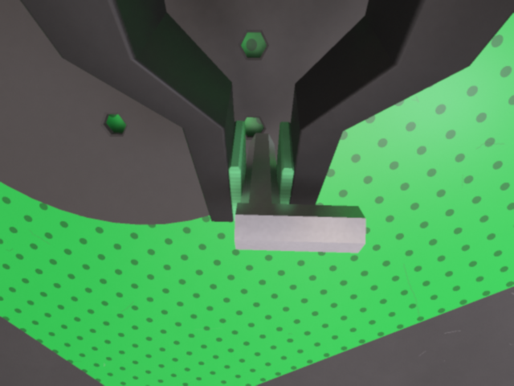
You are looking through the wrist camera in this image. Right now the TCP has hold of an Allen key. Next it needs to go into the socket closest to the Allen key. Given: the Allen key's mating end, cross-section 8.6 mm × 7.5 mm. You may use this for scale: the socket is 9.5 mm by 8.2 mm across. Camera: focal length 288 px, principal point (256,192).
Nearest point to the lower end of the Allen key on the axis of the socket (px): (250,141)
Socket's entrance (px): (252,128)
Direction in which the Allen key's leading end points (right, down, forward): [0.02, -0.45, 0.89]

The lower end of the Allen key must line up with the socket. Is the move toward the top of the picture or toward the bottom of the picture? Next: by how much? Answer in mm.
0.6 mm up
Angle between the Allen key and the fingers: 67°
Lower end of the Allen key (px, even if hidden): (261,143)
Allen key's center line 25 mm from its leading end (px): (261,171)
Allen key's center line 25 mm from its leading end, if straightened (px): (261,171)
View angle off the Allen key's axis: 17°

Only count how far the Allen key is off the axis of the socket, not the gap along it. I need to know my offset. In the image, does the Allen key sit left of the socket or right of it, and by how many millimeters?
Right of it, 3.9 mm

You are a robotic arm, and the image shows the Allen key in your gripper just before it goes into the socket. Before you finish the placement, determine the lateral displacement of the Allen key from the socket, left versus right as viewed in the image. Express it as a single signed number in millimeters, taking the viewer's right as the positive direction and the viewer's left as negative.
+3.9 mm
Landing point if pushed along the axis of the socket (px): (262,129)
